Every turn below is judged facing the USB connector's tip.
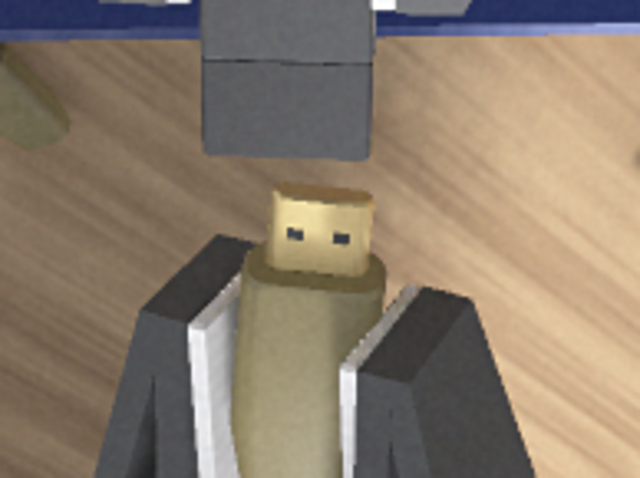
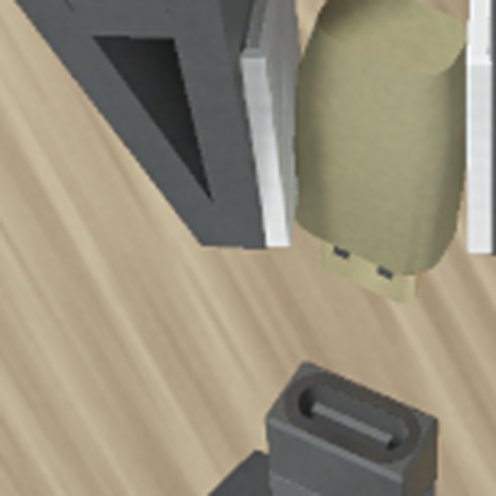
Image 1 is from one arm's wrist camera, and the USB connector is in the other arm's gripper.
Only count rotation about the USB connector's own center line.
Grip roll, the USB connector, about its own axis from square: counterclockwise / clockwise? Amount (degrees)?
counterclockwise, 23°
